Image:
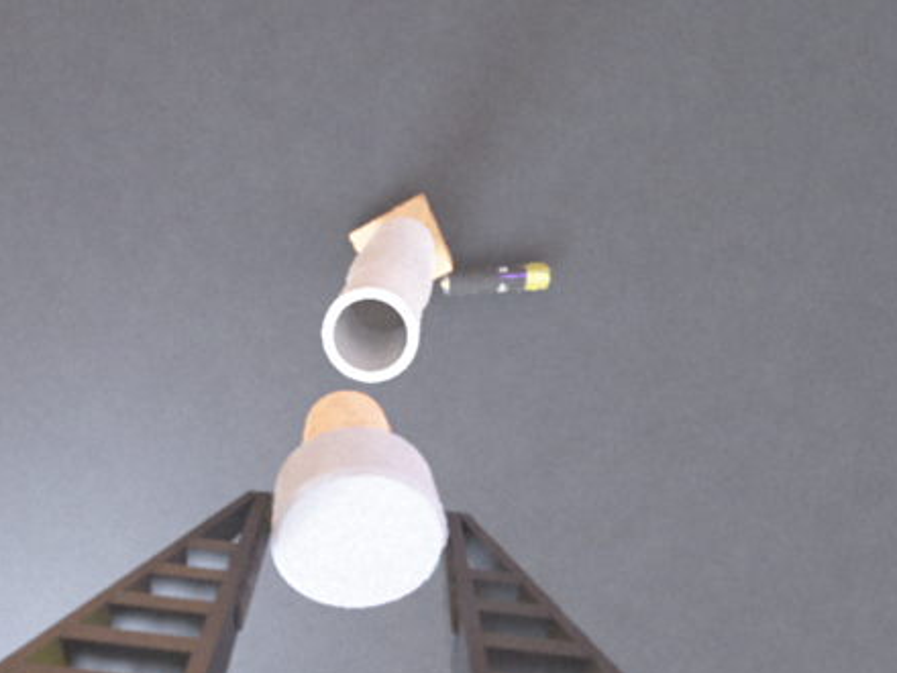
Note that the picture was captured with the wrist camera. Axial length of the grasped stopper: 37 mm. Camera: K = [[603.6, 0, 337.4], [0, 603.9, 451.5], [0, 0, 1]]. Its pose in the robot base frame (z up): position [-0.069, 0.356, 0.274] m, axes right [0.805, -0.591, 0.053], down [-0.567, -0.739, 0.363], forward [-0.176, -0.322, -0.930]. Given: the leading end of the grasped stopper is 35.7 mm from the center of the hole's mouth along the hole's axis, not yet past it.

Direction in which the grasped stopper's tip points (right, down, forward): [-0.05, -0.50, 0.87]
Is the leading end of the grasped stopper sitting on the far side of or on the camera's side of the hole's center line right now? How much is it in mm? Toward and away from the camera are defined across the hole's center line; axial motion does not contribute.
Far side, 8 mm
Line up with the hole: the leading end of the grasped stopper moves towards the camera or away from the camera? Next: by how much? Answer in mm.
Towards, 8 mm
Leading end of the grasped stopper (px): (345, 427)
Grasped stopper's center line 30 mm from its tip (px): (356, 517)
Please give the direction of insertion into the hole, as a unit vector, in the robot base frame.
[0.23, -0.03, -0.97]
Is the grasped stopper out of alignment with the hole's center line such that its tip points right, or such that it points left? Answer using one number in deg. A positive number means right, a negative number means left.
-12
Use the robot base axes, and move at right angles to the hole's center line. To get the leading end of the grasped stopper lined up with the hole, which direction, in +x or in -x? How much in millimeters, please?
+x, 5 mm
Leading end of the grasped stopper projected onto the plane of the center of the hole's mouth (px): (366, 366)
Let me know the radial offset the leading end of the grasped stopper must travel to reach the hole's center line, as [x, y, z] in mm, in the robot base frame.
[5.1, 5.8, 1.0]
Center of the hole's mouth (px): (369, 336)
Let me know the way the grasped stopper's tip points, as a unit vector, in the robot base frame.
[0.09, 0.12, -0.99]
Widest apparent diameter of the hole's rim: 77 px
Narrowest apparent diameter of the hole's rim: 75 px
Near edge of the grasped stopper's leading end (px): (357, 392)
